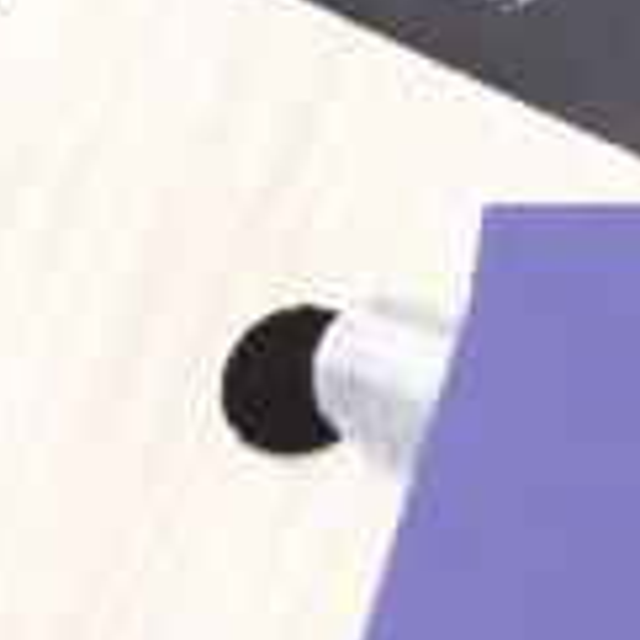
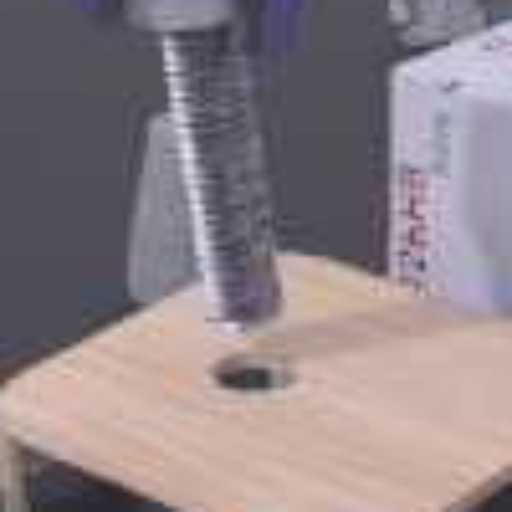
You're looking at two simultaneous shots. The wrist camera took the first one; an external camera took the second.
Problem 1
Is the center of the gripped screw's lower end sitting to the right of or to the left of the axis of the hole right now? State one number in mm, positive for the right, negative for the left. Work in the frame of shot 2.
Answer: -1
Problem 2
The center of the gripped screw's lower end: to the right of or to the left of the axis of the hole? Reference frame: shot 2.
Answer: left
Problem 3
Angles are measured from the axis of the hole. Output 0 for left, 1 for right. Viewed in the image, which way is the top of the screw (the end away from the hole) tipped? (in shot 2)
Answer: 0
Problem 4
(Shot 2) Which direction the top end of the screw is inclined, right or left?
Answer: It is inclined to the left.
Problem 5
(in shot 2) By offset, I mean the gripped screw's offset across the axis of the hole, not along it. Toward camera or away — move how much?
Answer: 8 mm toward the camera.
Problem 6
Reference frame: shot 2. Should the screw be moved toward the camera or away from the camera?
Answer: toward the camera
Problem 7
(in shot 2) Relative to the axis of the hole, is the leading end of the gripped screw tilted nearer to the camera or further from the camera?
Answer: nearer
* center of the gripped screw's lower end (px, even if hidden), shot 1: (389, 371)
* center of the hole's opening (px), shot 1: (303, 387)
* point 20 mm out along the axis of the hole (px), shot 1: (345, 443)
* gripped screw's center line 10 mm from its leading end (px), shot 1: (412, 385)
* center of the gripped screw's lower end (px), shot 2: (246, 315)
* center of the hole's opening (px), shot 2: (254, 371)
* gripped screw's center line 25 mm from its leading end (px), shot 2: (227, 201)
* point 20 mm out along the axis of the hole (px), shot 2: (252, 280)
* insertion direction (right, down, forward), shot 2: [0.03, 0.87, 0.50]
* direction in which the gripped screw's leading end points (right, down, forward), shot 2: [0.15, 0.87, 0.47]
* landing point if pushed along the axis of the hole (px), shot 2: (247, 353)
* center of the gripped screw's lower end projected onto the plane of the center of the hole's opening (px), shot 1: (370, 349)
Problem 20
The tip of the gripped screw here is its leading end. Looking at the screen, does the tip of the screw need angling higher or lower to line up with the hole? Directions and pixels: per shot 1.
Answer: Higher
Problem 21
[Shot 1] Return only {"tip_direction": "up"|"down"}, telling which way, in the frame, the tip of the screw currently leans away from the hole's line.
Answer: {"tip_direction": "down"}
